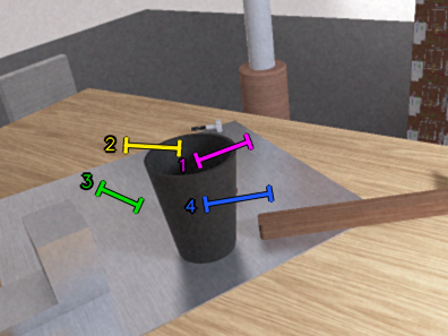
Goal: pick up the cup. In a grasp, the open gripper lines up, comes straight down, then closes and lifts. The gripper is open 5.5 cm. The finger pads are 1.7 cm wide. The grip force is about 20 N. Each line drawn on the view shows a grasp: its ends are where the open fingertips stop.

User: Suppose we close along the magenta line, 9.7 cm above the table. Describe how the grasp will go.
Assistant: It's held firmly, and lifts cleanly.
